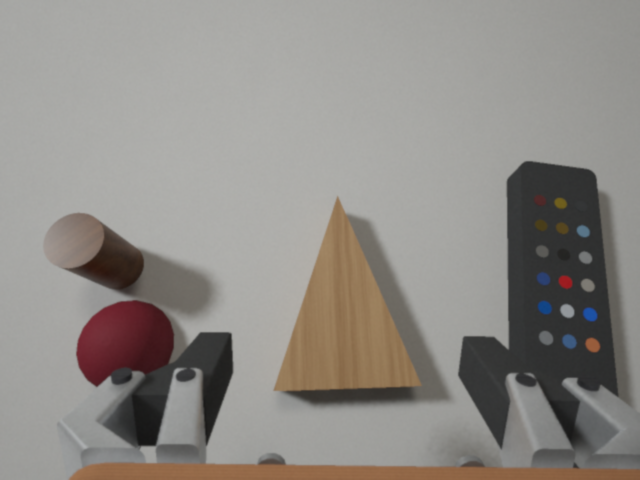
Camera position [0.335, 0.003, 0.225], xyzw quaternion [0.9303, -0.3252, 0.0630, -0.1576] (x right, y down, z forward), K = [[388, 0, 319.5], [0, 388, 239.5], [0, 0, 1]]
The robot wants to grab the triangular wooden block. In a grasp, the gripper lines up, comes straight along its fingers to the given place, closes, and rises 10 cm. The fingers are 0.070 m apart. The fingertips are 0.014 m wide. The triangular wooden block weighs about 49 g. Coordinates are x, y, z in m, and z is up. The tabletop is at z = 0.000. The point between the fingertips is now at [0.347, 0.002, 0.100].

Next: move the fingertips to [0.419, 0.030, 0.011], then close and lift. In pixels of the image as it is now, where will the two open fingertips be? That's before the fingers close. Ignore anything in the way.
[337, 244] and [457, 246]

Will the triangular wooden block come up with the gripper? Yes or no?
No
